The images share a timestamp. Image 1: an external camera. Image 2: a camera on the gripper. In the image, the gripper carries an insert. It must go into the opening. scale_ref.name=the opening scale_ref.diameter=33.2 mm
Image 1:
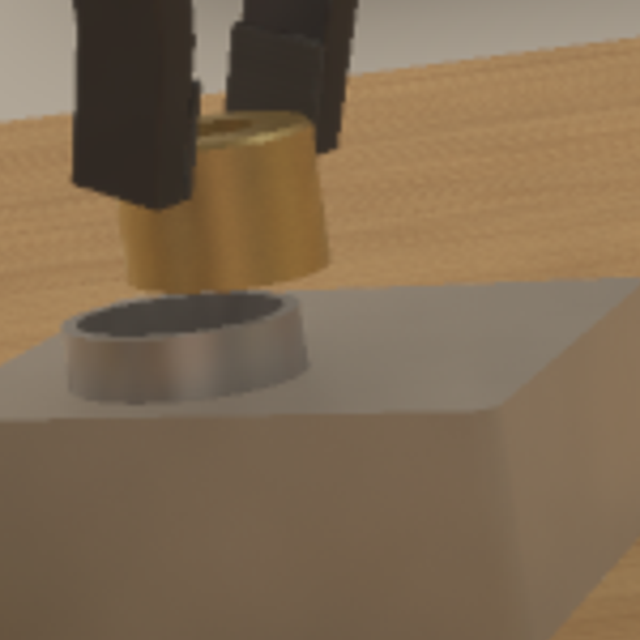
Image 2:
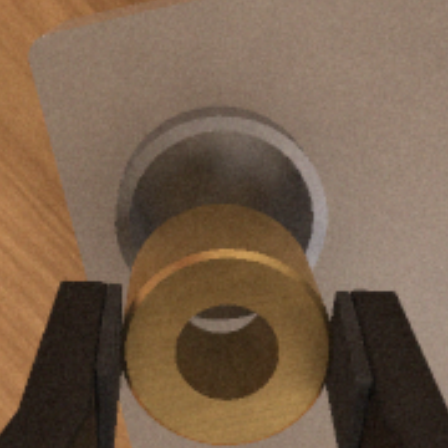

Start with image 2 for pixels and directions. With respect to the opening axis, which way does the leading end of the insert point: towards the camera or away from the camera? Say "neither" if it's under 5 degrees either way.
neither
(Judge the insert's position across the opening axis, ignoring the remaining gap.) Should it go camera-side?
Yes.
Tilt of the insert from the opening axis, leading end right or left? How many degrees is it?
Right, 1.2 degrees
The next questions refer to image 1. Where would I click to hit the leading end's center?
(228, 270)
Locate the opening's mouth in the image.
(179, 314)
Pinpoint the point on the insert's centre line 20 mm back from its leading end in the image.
(210, 147)
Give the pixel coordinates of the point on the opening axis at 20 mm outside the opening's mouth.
(161, 191)
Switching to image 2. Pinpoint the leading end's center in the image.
(220, 291)
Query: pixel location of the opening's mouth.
(221, 220)
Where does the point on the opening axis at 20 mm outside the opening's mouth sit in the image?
(228, 259)
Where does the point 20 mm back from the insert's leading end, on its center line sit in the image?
(226, 343)
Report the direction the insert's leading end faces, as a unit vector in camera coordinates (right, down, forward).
[0.01, -0.24, 0.97]
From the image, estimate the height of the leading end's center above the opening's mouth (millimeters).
7 mm
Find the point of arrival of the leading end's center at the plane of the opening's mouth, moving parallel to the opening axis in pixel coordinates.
(218, 276)
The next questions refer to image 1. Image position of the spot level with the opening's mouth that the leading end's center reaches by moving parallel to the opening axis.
(234, 315)
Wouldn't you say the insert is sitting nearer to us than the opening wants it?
Yes
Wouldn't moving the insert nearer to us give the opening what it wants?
No
